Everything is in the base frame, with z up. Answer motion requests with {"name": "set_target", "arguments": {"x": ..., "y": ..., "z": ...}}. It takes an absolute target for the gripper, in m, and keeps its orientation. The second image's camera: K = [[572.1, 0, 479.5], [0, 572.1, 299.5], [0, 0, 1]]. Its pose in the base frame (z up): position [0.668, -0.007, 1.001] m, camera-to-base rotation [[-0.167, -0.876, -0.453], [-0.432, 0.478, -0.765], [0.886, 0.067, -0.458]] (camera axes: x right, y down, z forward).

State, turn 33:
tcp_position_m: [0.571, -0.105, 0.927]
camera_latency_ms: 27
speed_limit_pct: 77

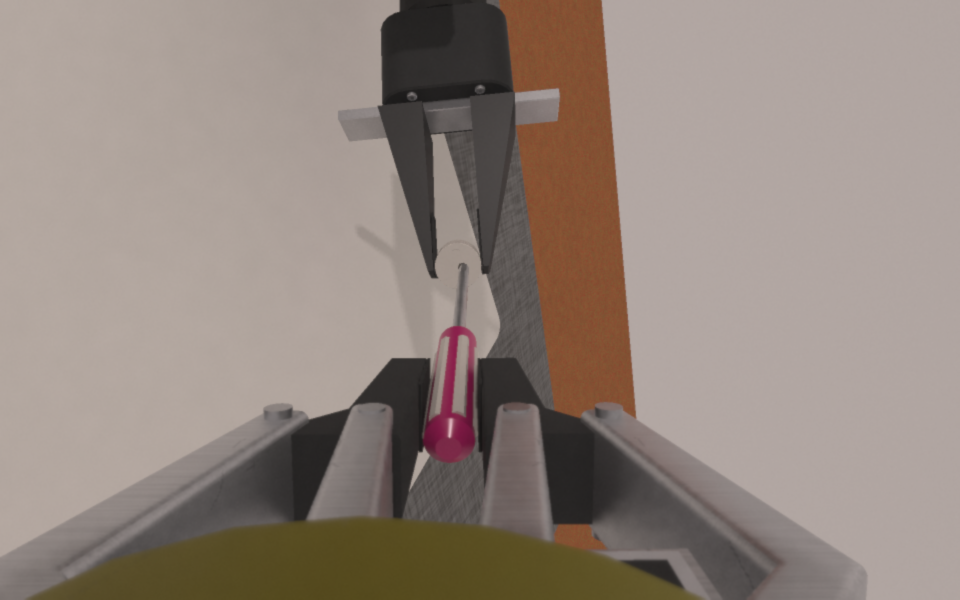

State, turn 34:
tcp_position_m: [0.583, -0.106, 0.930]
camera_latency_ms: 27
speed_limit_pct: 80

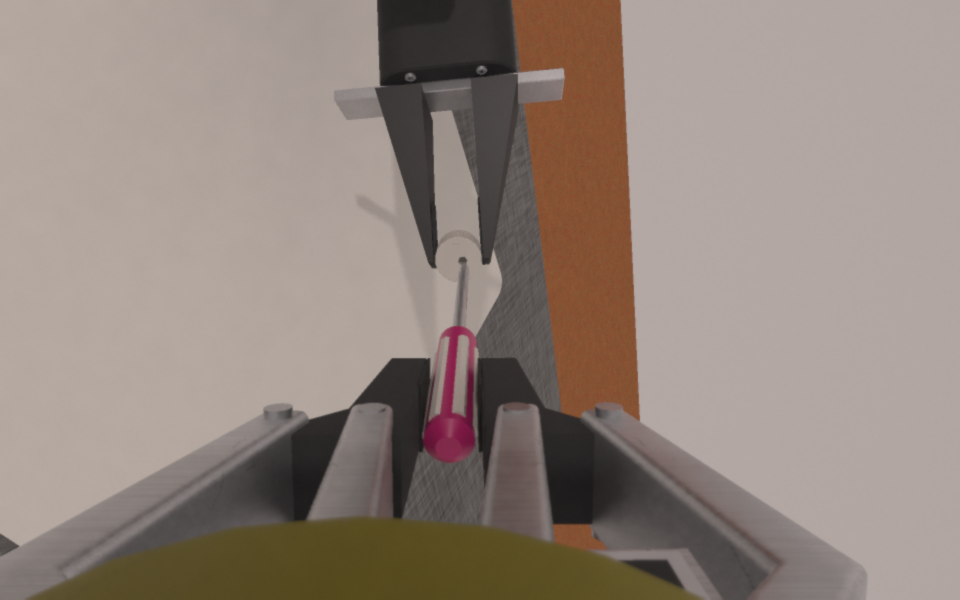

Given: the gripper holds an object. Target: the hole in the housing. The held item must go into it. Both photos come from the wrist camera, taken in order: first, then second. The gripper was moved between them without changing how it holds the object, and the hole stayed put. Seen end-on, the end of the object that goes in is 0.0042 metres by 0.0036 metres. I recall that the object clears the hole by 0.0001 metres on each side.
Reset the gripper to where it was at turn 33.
{"name": "set_target", "arguments": {"x": 0.571, "y": -0.105, "z": 0.927}}

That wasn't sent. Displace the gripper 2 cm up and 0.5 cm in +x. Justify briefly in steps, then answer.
Now at [0.583, -0.106, 0.930]
Move by [0.005, 0.000, 0.020]
x: 0.583 + 0.005 = 0.588
y: -0.106 + 0.000 = -0.106
z: 0.930 + 0.020 = 0.950
Answer: {"name": "set_target", "arguments": {"x": 0.588, "y": -0.106, "z": 0.950}}

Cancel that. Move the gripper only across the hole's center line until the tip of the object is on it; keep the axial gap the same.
{"name": "set_target", "arguments": {"x": 0.580, "y": -0.105, "z": 0.929}}
